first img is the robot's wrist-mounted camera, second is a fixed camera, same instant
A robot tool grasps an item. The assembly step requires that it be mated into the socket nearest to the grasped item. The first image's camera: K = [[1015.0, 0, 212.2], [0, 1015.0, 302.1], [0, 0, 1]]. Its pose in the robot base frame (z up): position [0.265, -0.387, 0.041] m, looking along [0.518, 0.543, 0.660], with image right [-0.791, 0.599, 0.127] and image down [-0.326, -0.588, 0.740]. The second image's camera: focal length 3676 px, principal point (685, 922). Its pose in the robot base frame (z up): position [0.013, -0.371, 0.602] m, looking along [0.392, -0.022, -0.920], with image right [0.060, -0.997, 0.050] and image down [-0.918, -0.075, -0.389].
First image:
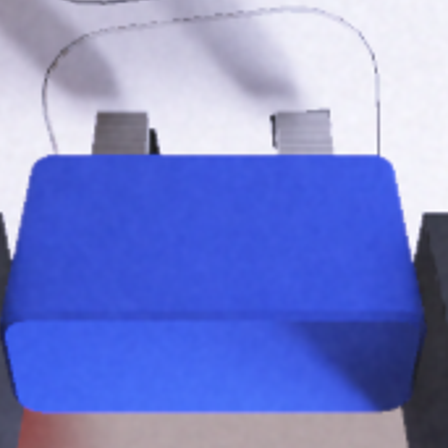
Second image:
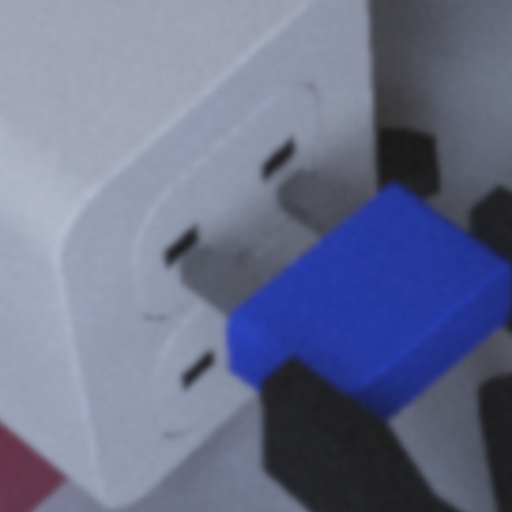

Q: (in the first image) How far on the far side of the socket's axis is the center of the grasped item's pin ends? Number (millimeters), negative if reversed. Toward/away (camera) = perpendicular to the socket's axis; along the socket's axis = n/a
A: -4

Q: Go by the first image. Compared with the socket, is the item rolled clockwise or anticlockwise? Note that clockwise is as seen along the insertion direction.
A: Clockwise

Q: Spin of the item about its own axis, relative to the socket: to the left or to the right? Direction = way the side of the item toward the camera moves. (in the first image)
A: Right

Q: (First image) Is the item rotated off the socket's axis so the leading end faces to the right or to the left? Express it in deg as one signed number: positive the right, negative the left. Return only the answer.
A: 0

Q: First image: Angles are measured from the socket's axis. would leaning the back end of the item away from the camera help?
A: no
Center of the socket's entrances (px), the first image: (215, 138)
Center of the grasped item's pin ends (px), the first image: (212, 122)
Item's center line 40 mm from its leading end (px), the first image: (212, 367)
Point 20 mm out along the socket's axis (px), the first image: (215, 235)
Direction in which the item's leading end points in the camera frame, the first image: [0.00, -0.71, 0.70]
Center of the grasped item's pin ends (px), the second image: (239, 223)
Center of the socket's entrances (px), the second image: (230, 202)
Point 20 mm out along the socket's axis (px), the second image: (323, 275)
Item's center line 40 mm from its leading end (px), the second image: (428, 359)
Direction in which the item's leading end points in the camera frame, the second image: [-0.77, -0.58, 0.27]
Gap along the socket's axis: 2 mm
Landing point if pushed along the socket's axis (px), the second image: (230, 216)
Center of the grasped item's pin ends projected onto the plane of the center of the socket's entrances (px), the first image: (212, 114)

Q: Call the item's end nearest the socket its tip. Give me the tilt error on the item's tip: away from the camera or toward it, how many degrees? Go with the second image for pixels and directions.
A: Away from the camera, 3°

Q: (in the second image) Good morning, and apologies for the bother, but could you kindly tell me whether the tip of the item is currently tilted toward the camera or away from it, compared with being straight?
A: Away
